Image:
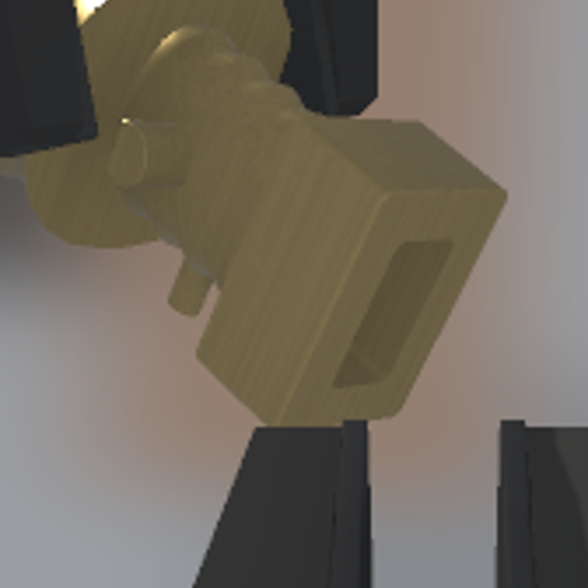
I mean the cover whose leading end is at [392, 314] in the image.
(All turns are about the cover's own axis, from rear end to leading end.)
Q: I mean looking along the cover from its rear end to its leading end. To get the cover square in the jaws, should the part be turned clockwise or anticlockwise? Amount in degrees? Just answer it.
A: 6 degrees clockwise

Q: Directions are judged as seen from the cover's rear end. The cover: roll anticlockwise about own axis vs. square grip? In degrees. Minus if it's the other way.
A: +6

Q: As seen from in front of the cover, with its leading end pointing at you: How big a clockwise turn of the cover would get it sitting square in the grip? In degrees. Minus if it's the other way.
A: -6
